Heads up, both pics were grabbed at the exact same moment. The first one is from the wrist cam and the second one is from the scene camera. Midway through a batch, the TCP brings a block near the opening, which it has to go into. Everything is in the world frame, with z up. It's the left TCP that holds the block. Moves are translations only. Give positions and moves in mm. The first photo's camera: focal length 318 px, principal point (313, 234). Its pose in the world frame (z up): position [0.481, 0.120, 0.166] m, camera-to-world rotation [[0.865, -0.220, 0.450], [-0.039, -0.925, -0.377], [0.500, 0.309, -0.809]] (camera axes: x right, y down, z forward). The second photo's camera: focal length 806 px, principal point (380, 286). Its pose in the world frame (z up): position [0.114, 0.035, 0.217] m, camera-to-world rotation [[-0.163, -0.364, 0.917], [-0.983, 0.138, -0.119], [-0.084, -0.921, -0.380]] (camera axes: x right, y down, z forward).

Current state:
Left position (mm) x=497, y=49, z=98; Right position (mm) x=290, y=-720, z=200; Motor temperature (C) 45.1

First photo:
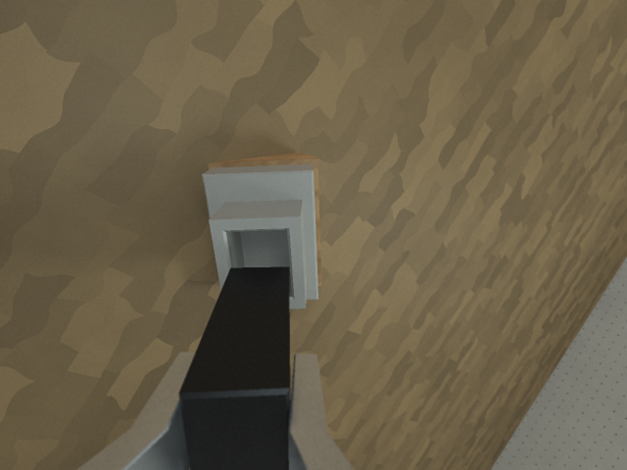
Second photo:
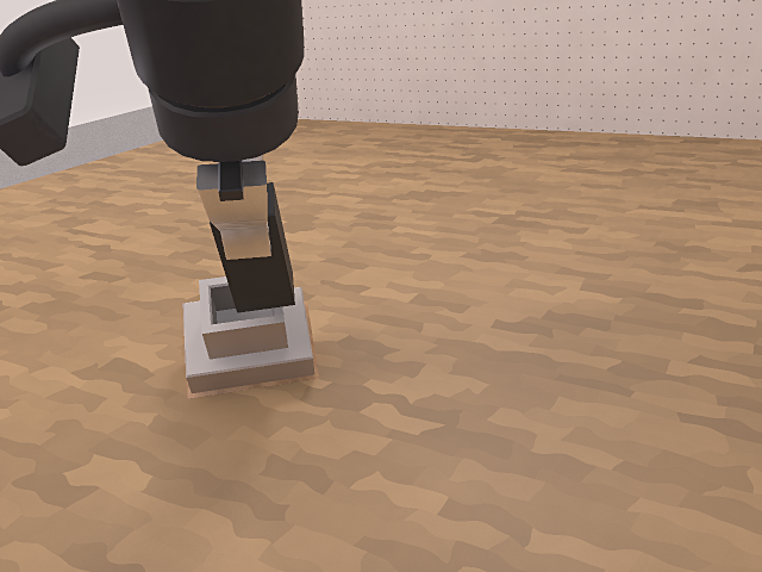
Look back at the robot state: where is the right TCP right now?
x=290, y=-720, z=200
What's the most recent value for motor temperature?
45.1 C
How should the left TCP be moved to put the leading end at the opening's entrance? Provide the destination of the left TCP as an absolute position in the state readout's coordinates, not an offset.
x=499, y=63, z=95
